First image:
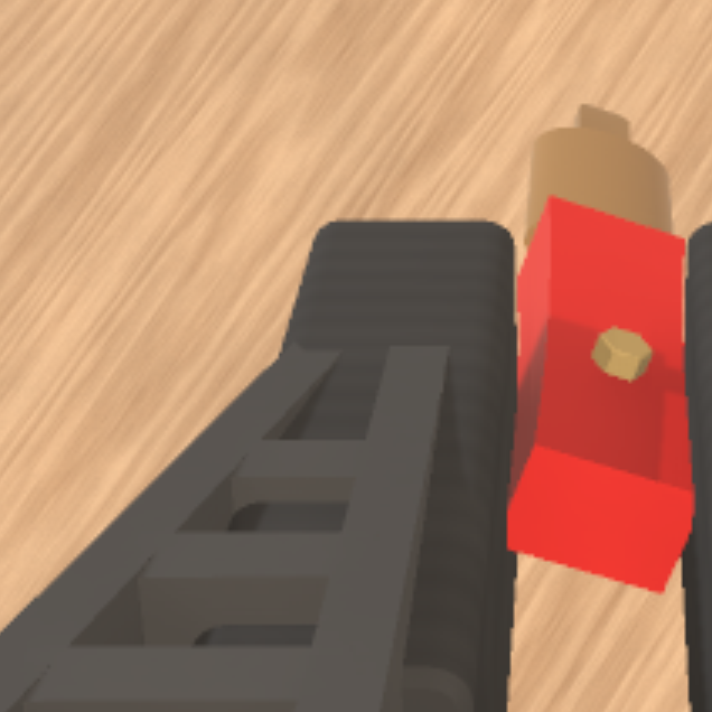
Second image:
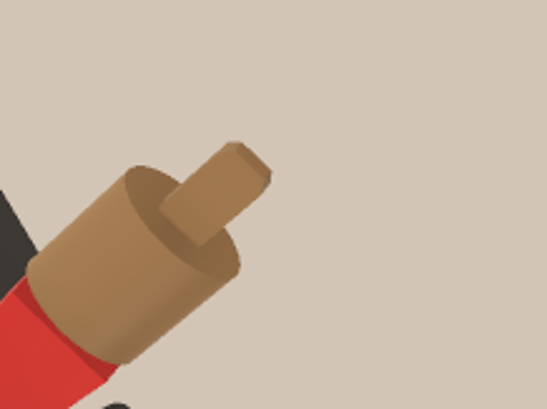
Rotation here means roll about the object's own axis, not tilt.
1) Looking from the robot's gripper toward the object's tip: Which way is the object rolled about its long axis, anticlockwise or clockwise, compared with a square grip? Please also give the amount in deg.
20° clockwise
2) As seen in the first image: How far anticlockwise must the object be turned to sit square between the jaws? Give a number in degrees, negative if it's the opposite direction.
+20
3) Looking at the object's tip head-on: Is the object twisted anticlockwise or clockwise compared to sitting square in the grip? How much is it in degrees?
20° anticlockwise
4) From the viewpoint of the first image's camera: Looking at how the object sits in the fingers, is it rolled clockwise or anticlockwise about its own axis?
clockwise
